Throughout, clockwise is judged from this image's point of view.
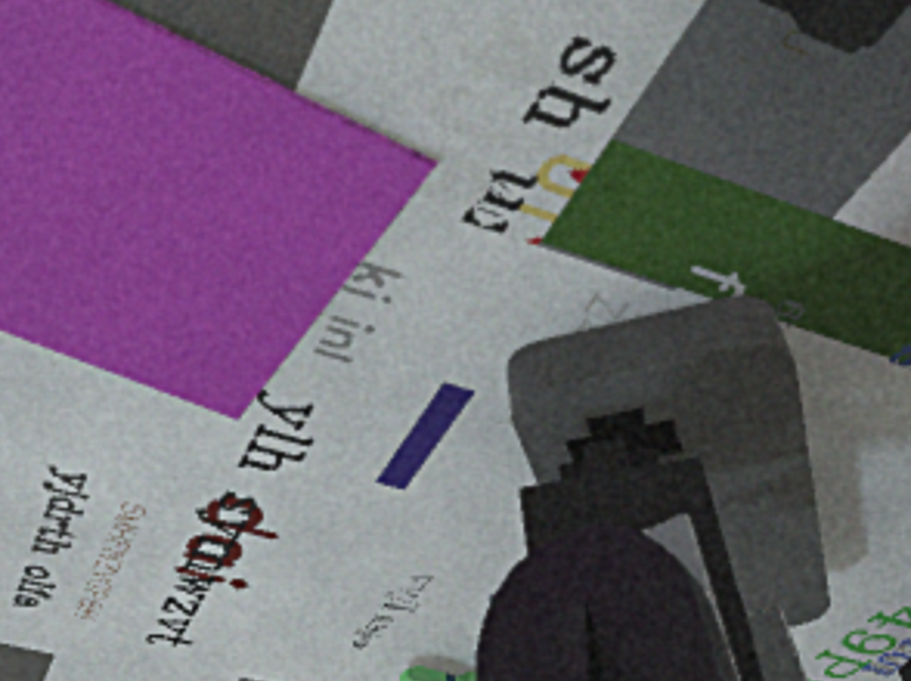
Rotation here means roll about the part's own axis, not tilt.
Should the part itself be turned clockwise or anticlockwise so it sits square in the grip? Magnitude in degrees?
Anticlockwise, 21 degrees
